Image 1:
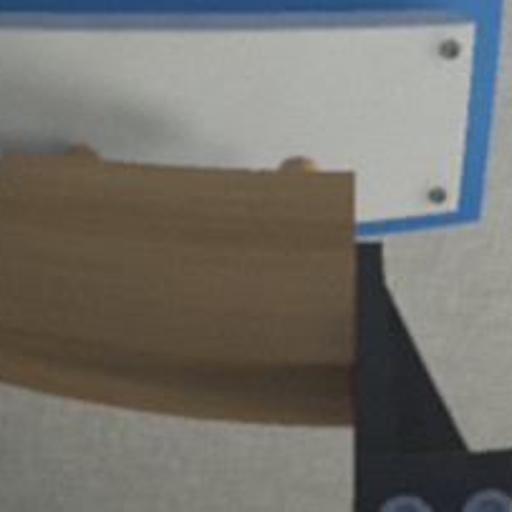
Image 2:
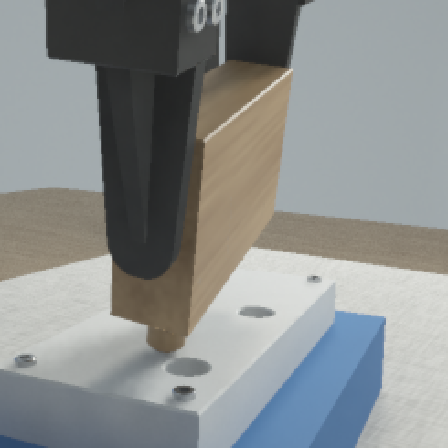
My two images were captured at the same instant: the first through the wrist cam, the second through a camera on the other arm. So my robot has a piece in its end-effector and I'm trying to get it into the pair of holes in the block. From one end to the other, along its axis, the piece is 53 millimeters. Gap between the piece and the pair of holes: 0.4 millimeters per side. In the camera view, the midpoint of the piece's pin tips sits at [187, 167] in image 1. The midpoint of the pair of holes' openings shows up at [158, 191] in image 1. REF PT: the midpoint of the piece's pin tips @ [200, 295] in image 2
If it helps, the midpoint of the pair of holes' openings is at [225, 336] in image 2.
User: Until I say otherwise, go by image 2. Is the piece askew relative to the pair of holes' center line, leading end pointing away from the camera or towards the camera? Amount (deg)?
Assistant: Away, 16 deg
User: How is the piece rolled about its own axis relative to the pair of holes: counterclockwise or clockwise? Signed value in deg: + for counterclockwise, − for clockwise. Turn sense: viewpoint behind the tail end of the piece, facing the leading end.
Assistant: +3
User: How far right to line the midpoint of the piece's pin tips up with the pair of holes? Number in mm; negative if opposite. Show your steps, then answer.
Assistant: Leading end at [200, 295], pair of holes at [225, 336]
Gap along the axis ≈ 6.9 mm
Pushed straight in, it lands at [199, 322]
Its miss has a component of 26.0 px left
Scale that way ≈ 4.09 px/mm
Offset = 26.0 / 4.09 = 6.4 mm
Answer: +6.4
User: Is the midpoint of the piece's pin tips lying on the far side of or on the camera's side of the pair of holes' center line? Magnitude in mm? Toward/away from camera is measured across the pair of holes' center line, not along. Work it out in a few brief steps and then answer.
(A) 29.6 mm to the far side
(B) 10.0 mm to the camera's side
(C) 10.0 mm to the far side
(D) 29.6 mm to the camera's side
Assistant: Image 2: leading end at [200, 295], pair of holes at [225, 336]
Image 1: leading end at [187, 167], pair of holes at [158, 191]
Let g be the gap along the axis, d the offset away from image 2's camera, and s the offset to the right in image 2
s ≈ -6.4 mm
In image 2 it looks 9.7 mm out along the axis: 0.95 g + 0.31 d + 0.01 s = 9.7
In image 1 it looks 5.5 mm across the axis (right is positive): 0.87 d + 0.5 s = 5.5
Solving: g = 7.0 mm, d = 10.0 mm
Answer: C
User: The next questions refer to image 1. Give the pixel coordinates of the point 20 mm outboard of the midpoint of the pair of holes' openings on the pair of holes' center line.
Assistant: [154, 242]
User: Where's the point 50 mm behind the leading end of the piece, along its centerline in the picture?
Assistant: [116, 365]
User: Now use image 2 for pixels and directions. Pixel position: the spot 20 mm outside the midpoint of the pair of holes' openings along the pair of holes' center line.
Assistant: [227, 253]
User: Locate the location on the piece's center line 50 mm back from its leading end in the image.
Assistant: [218, 103]
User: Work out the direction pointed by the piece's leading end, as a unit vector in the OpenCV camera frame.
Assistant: [-0.06, 0.92, 0.39]
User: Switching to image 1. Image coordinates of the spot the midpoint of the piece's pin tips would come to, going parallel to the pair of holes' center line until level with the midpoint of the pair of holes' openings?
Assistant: [187, 152]
